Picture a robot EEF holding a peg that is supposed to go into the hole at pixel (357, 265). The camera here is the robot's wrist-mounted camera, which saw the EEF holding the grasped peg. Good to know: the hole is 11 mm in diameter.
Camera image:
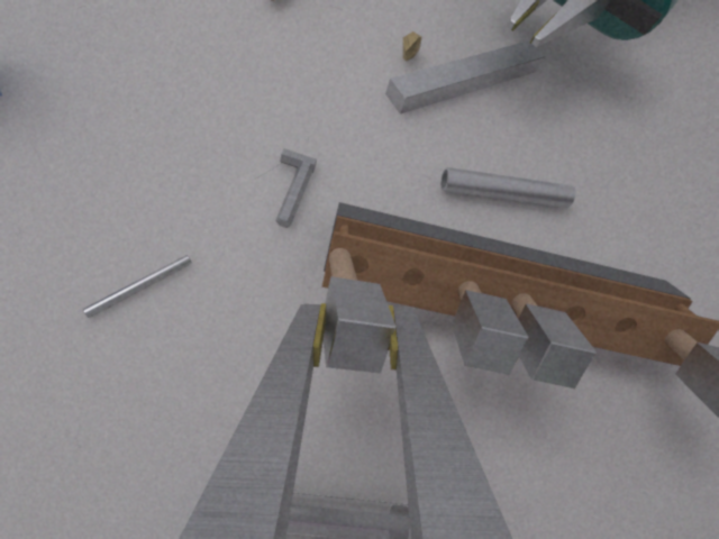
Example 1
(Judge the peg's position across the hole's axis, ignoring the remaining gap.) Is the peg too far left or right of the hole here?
left
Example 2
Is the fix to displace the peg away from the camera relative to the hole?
Yes
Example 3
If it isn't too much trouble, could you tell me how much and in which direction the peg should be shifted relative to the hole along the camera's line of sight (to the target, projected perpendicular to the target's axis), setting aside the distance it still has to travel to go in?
5 mm away from the camera
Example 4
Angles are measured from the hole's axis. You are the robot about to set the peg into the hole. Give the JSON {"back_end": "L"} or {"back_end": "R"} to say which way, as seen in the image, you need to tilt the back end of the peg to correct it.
{"back_end": "L"}
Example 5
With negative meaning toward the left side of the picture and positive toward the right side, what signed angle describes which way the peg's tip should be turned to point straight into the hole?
+8°
